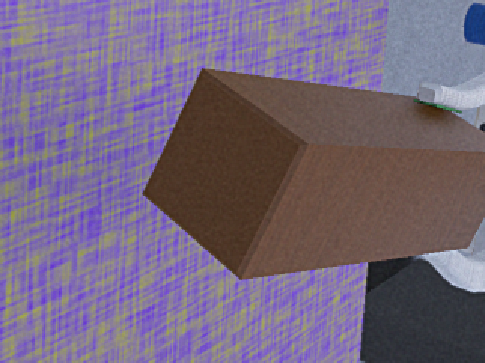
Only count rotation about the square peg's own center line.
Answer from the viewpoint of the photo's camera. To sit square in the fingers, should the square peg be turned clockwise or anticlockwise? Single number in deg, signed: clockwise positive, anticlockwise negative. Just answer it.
-17
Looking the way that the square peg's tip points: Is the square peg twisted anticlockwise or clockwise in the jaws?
Anticlockwise
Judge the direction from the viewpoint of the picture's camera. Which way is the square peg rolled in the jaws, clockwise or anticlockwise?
Clockwise
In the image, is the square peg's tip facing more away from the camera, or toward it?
Toward
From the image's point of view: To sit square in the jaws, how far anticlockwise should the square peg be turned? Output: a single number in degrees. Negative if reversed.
17
